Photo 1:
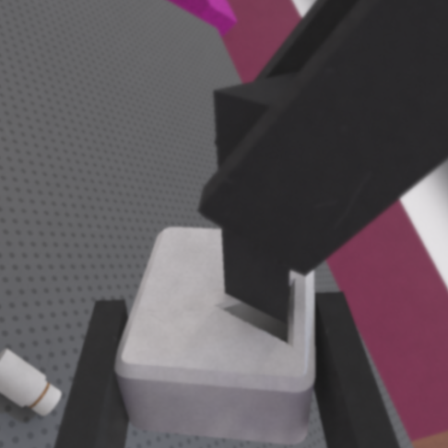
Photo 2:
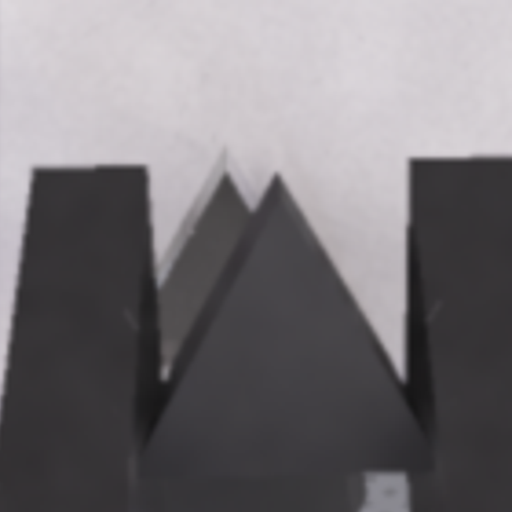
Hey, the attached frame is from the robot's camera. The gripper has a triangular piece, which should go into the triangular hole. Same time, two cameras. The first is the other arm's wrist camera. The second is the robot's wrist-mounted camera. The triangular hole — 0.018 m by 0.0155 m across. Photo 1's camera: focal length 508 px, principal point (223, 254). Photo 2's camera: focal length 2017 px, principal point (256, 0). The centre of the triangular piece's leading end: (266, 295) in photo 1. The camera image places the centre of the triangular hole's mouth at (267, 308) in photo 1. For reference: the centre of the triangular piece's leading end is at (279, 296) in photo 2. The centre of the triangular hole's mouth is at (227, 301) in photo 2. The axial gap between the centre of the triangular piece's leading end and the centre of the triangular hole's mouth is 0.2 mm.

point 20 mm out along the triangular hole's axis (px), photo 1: (268, 242)
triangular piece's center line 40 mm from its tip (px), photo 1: (269, 143)
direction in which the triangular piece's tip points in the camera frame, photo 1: [0.04, 0.75, 0.66]
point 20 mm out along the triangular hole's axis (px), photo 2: (221, 329)
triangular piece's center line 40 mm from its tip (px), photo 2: (283, 359)
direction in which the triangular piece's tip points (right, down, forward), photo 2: [0.01, 0.05, 1.00]
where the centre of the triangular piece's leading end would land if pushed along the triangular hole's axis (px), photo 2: (279, 295)
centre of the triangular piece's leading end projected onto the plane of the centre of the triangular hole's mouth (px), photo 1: (266, 295)
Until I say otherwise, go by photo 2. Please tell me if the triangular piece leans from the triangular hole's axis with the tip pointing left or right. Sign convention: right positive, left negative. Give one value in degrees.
0.0
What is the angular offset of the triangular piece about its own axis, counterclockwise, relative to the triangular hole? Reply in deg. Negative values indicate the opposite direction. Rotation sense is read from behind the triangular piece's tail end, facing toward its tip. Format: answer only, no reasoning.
+1.0
